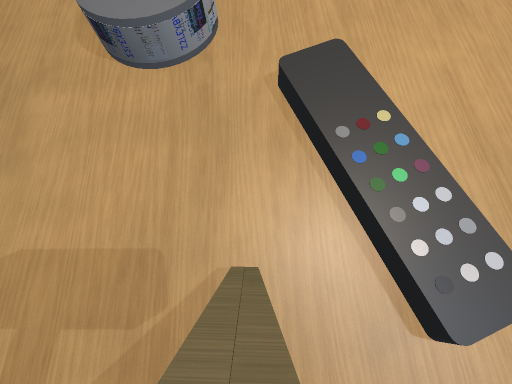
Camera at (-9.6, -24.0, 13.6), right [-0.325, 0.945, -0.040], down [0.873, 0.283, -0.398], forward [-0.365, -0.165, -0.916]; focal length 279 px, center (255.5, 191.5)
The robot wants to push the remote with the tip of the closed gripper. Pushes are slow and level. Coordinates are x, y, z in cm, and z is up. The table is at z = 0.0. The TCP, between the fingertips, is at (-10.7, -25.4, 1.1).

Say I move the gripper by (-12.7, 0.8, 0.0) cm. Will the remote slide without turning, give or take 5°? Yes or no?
No
